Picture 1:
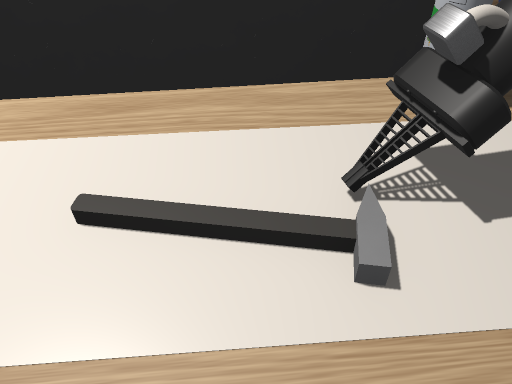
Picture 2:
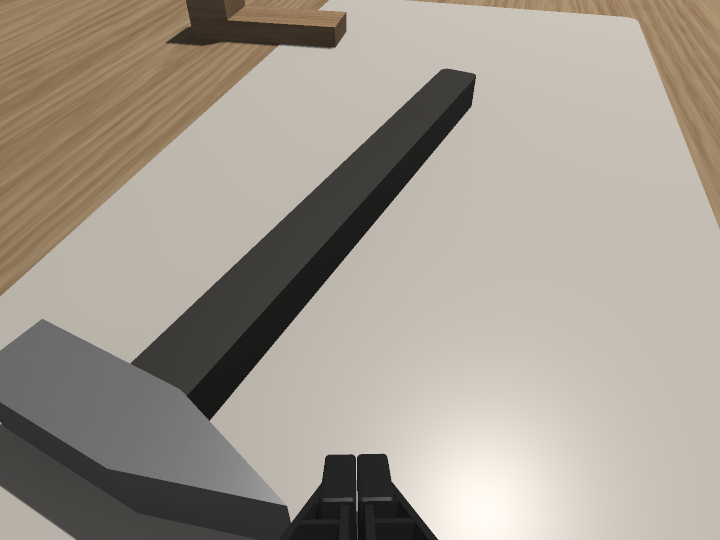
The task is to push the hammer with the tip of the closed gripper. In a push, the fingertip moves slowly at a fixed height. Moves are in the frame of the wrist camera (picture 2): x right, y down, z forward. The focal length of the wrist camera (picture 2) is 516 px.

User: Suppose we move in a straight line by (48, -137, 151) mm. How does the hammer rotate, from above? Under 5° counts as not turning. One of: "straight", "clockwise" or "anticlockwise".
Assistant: straight

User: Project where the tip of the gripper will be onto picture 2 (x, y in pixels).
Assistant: (451, 99)

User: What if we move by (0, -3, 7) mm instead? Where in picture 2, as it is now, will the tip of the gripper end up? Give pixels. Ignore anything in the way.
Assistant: (356, 454)
